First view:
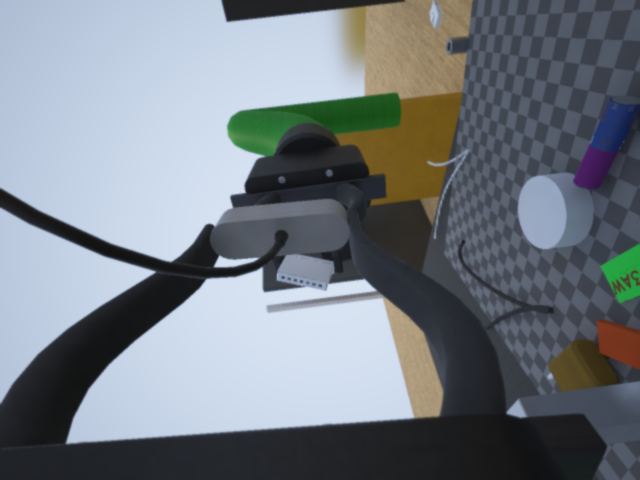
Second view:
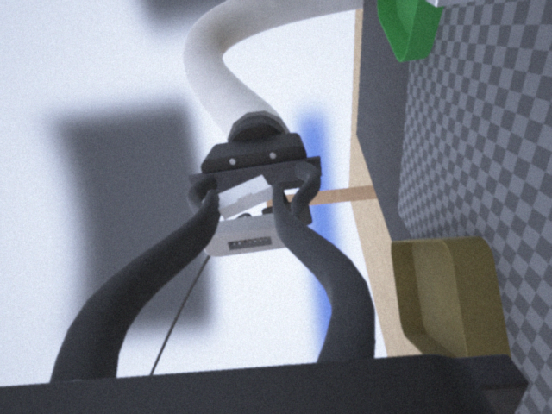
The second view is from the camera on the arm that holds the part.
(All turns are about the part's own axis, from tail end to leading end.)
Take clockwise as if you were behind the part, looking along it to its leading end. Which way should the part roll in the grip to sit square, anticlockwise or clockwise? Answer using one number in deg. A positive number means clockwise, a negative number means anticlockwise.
13
